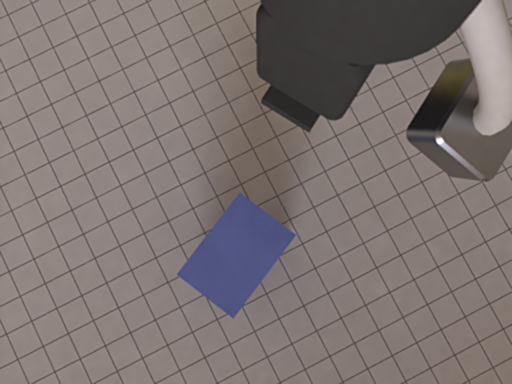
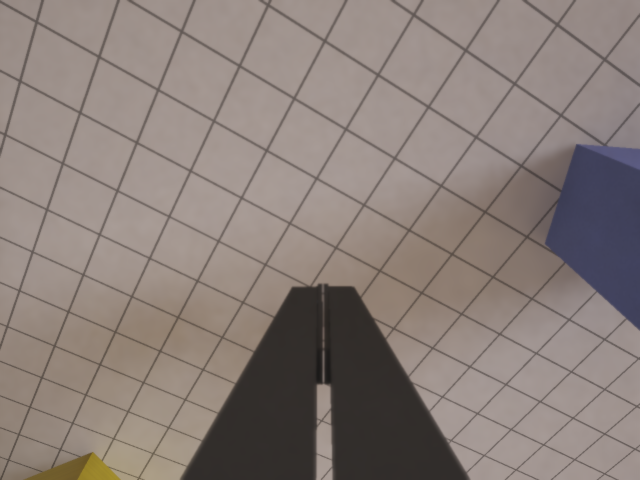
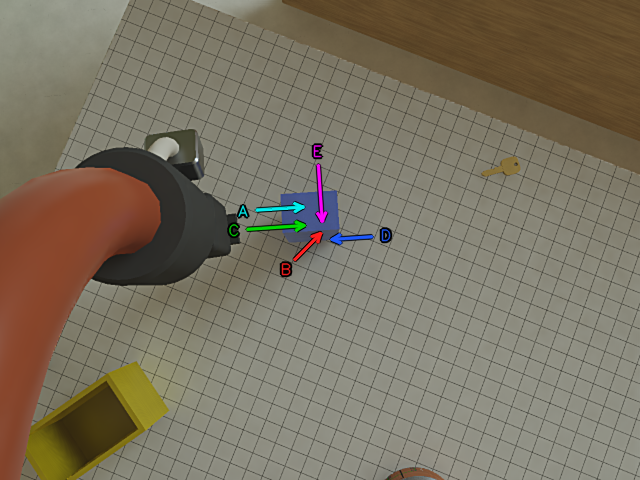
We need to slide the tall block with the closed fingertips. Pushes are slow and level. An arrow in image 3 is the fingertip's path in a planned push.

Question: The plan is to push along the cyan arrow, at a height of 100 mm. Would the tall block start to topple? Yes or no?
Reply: Yes

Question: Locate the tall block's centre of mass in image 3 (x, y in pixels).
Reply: [310, 219]
